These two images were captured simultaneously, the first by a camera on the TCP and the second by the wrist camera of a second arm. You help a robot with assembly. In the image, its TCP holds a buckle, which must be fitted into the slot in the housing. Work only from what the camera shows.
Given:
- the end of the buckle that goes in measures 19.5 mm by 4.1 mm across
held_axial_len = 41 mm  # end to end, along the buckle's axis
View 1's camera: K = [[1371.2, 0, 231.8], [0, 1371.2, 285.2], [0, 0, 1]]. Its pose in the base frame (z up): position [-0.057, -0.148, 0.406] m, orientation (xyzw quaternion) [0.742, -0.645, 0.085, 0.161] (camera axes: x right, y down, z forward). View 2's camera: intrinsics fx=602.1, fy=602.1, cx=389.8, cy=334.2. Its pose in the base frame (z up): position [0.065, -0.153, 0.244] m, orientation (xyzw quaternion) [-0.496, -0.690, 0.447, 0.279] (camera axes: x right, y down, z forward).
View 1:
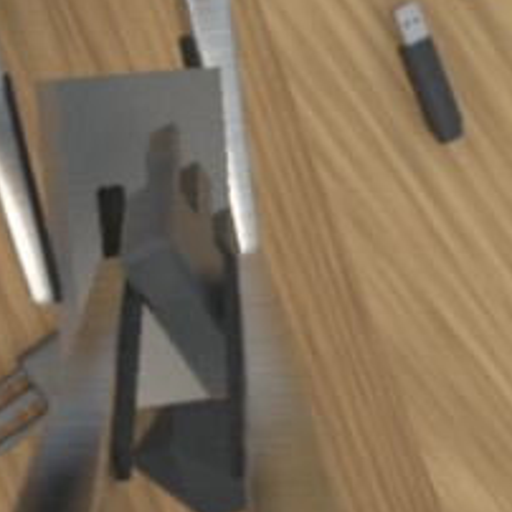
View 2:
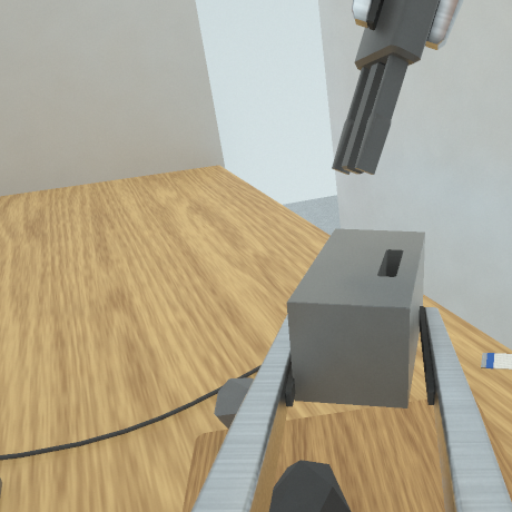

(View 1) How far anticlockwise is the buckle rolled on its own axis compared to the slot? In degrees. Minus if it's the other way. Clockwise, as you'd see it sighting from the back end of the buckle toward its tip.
28

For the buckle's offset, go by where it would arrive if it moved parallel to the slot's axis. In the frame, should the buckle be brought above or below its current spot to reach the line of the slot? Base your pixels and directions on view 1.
Below

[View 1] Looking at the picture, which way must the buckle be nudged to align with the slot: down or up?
Down

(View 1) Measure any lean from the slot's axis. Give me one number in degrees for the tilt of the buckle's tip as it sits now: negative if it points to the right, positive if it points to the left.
-13°

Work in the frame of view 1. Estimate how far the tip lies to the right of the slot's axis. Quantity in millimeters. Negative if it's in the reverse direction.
6.4

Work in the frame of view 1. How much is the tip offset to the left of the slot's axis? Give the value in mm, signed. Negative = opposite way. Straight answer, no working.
-6.4

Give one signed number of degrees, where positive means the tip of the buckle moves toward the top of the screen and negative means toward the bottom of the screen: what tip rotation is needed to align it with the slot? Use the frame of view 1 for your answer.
-22

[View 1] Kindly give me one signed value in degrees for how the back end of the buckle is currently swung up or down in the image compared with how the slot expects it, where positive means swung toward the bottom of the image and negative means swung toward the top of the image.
+22°

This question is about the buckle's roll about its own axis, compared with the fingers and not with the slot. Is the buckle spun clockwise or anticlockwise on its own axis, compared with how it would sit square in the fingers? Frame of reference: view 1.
Anticlockwise
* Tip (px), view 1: [192, 176]
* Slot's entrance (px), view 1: [116, 247]
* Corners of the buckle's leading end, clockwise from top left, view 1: [148, 134], [173, 120], [234, 216], [209, 229]
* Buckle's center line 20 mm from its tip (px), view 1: [191, 241]
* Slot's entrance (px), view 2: [391, 262]
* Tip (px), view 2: [351, 171]
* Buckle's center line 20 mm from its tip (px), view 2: [379, 81]
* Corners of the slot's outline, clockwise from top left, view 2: [386, 249], [403, 250], [396, 277], [376, 276]
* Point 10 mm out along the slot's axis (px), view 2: [391, 224]
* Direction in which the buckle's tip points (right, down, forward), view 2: [-0.30, 0.95, 0.12]
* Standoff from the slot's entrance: 25.4 mm
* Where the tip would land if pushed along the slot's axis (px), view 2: [354, 278]
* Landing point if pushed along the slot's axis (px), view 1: [154, 166]
